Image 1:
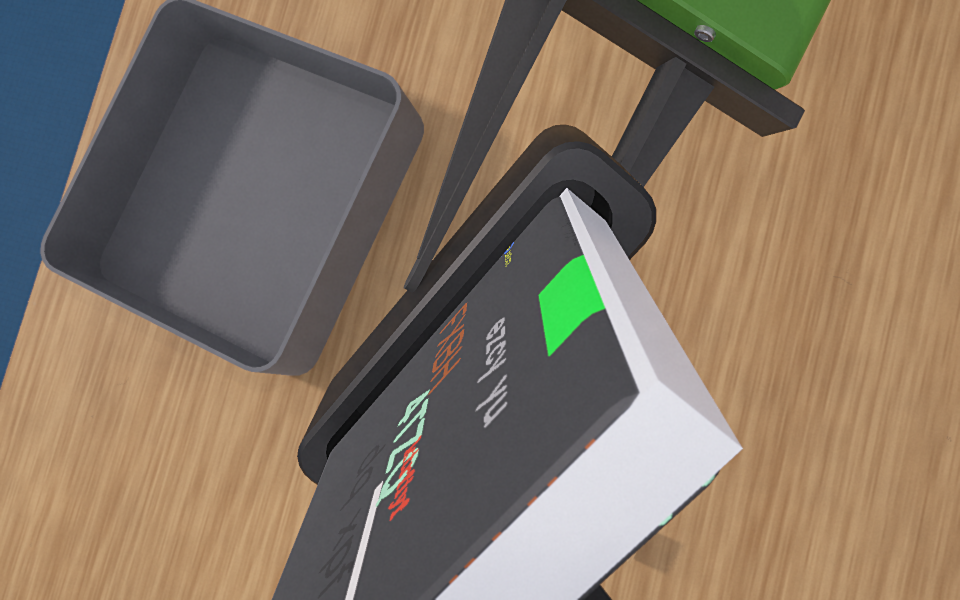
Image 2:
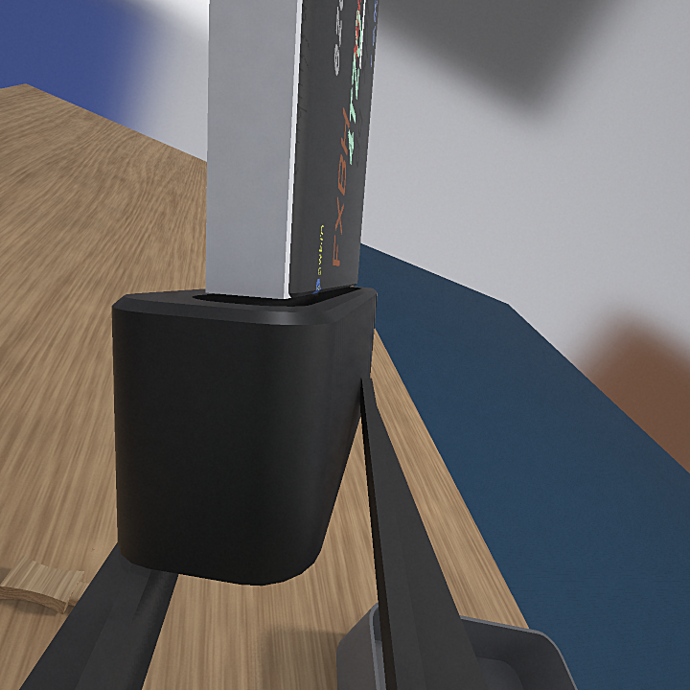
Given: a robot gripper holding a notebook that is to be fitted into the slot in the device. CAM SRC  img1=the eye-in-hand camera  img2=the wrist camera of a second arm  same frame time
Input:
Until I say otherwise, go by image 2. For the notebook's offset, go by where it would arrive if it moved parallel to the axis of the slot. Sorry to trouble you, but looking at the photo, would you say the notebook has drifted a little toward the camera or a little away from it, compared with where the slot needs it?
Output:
away
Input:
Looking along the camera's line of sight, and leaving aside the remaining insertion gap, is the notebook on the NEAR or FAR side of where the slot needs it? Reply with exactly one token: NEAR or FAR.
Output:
FAR
